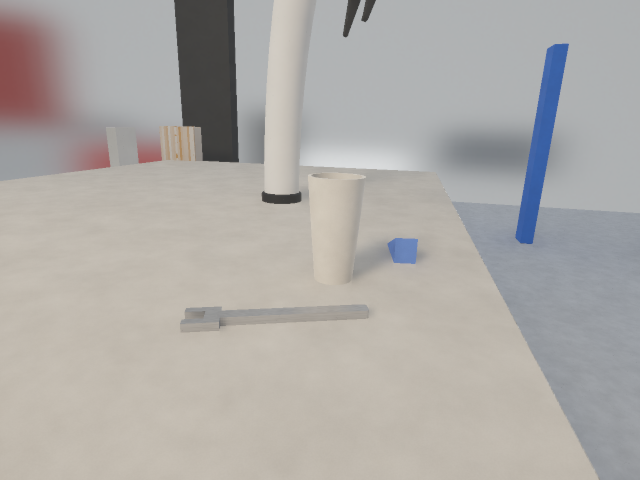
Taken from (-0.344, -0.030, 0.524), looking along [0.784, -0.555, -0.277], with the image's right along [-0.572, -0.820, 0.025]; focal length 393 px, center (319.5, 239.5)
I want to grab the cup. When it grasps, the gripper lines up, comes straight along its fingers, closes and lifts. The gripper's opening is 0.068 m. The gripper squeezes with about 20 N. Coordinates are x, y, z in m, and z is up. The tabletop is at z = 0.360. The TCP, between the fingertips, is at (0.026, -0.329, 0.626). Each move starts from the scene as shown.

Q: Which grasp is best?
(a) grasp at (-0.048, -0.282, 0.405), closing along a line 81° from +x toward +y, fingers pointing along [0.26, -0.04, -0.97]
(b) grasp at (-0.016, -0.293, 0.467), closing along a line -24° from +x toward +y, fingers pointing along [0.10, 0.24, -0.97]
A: (b)

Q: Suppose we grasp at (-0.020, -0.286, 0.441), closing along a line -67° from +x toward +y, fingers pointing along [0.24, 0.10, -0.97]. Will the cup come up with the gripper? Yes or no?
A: Yes

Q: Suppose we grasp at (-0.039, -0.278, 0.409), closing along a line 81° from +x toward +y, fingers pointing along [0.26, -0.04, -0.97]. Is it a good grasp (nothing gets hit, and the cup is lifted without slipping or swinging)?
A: No.

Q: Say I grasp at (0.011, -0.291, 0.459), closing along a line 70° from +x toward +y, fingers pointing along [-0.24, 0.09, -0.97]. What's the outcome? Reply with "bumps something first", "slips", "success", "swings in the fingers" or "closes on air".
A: slips

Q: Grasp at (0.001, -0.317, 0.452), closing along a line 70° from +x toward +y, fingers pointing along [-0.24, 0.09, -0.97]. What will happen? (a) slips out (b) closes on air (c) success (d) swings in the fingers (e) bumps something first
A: e

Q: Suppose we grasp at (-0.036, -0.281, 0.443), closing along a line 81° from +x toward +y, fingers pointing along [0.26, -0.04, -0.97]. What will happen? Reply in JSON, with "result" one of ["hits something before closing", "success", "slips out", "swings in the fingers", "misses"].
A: {"result": "slips out"}

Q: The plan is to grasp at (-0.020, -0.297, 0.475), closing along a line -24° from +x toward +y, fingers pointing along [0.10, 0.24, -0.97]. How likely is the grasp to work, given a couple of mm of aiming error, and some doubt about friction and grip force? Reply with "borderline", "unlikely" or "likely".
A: borderline

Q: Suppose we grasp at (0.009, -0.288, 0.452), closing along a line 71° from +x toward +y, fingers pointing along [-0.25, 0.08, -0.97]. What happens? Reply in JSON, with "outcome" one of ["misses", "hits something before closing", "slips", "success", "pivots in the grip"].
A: {"outcome": "slips"}

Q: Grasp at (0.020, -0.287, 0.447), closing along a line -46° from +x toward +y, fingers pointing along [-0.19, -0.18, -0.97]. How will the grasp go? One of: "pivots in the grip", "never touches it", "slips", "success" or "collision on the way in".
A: collision on the way in
